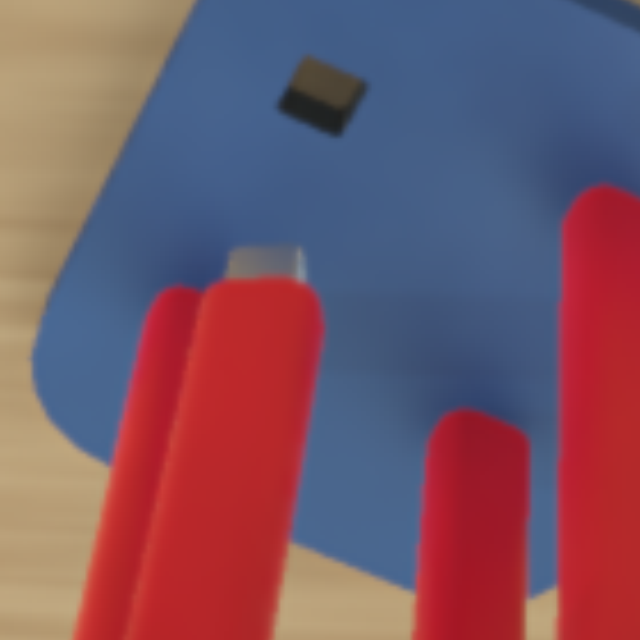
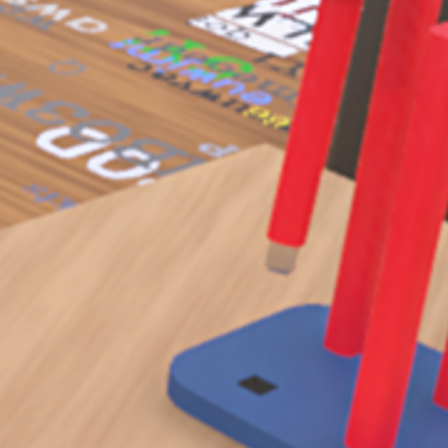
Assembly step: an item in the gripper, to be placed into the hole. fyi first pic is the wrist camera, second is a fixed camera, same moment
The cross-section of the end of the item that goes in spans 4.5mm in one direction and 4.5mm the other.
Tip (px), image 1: x=273, y=263
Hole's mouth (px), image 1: x=322, y=96
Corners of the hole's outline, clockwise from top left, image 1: x=304, y=53, x=371, y=83, x=339, y=140, x=274, y=110
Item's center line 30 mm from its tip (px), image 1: x=214, y=568
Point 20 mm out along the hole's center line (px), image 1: x=299, y=247
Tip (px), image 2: x=279, y=268
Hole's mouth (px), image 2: x=257, y=385
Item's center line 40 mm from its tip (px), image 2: x=334, y=28
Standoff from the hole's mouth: 21.6 mm
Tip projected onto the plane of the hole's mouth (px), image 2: x=257, y=389
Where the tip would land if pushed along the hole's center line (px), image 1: x=300, y=100
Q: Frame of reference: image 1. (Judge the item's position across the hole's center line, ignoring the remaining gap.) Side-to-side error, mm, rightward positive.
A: -1.5 mm
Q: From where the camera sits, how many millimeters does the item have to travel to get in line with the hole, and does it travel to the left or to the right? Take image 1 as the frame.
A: 1.5 mm, to the right
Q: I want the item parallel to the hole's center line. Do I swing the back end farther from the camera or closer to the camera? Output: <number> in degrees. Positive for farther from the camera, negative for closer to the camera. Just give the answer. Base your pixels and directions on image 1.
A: -3
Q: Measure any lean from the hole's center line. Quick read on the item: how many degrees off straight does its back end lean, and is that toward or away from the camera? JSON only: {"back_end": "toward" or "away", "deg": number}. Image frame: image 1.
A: {"back_end": "away", "deg": 3}
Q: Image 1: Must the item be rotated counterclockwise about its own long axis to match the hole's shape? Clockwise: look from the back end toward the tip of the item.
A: No
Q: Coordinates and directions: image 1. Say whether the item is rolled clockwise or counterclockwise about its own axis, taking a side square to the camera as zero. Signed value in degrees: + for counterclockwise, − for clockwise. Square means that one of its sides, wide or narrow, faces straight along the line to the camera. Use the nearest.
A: 17
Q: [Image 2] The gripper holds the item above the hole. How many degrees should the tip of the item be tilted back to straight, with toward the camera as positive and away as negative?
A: +2°
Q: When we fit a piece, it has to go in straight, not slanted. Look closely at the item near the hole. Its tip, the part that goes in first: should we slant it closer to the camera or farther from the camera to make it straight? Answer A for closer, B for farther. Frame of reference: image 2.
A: A
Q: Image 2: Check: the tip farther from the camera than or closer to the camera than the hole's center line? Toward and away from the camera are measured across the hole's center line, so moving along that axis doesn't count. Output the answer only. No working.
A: Closer
